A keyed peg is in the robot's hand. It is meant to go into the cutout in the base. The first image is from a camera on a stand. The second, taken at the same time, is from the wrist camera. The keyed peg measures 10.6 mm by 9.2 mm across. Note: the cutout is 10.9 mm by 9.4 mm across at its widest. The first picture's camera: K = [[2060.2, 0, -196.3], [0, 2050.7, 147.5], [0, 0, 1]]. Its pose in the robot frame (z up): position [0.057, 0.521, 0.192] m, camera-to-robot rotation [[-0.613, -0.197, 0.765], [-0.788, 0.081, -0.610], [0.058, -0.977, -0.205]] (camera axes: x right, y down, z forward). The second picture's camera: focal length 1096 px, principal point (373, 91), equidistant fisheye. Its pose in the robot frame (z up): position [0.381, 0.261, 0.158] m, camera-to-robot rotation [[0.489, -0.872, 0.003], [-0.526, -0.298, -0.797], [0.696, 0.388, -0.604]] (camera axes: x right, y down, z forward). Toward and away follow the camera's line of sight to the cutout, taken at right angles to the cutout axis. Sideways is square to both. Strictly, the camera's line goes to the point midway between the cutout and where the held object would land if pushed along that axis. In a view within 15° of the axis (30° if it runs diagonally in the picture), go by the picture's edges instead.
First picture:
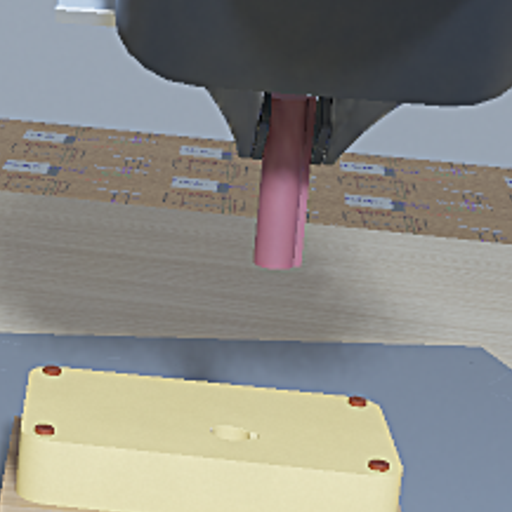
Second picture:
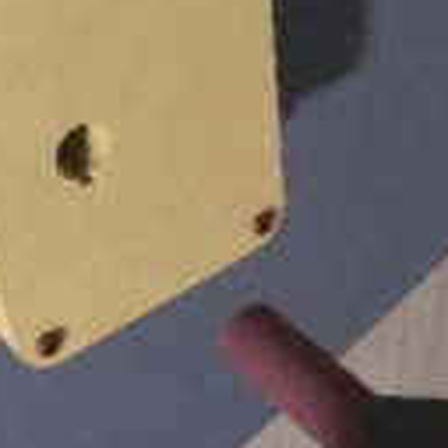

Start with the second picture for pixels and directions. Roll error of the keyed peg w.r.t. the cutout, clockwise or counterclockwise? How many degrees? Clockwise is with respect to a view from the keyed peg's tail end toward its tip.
0°
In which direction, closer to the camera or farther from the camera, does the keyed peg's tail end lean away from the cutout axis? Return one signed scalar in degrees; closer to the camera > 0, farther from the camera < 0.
+2
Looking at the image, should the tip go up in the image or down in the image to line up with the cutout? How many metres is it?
0.0047 m up
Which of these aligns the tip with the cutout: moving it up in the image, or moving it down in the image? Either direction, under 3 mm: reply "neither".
Up
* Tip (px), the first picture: (273, 263)
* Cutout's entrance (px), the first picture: (231, 433)
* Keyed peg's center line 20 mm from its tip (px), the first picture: (281, 179)
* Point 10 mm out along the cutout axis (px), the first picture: (235, 392)
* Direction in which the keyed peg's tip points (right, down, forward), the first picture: [-0.03, 0.97, 0.24]
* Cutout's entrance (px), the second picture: (82, 151)
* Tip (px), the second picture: (248, 333)
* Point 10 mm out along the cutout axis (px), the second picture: (118, 181)
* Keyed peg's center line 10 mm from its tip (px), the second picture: (296, 375)
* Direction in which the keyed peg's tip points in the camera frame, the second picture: [-0.66, -0.39, 0.64]
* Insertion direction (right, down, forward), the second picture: [-0.70, -0.39, 0.60]
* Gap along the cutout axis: 0.0426 m
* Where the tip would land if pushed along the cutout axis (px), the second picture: (75, 185)
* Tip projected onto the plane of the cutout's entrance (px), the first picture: (254, 439)
